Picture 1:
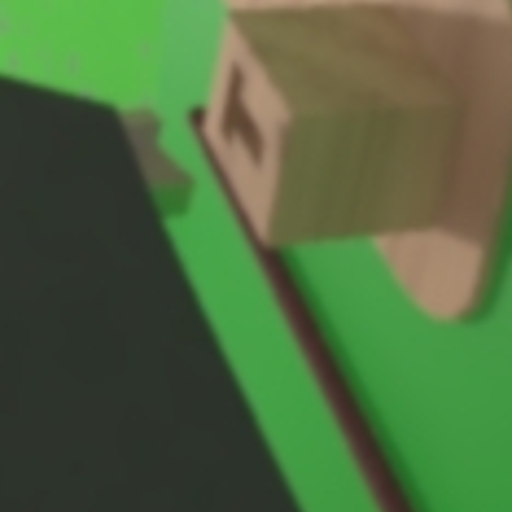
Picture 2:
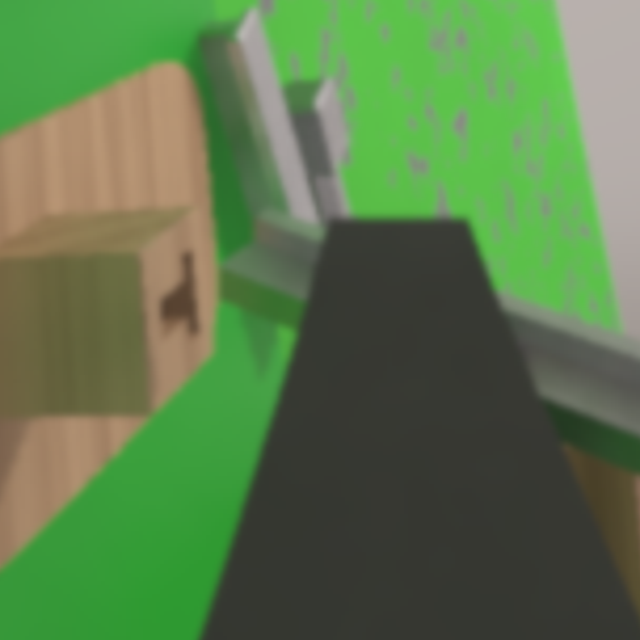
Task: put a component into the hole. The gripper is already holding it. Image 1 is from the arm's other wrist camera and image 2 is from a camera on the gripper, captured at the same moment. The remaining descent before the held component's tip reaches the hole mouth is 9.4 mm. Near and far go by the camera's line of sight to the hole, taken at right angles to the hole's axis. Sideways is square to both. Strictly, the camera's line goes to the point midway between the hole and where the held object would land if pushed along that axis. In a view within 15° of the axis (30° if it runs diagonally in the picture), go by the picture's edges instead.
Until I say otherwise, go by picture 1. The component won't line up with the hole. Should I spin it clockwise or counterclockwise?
Spin it 8° clockwise.

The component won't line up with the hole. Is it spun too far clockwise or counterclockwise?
It's spun 8° too far counterclockwise.

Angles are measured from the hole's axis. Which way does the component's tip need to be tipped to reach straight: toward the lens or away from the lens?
Toward the lens, by 21°.

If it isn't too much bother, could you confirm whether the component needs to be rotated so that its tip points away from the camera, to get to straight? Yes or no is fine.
No

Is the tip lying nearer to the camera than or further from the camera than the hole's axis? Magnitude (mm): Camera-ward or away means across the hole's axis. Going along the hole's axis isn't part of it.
2.6 mm further

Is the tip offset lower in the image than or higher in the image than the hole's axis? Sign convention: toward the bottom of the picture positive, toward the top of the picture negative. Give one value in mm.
+4.1
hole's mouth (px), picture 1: (244, 124)
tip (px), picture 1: (168, 170)
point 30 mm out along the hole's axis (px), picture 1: (6, 143)
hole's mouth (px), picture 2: (178, 304)
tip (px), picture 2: (240, 262)
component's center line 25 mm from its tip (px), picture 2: (413, 330)
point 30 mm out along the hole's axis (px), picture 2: (407, 296)
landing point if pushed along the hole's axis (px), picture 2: (171, 265)
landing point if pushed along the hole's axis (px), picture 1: (240, 164)
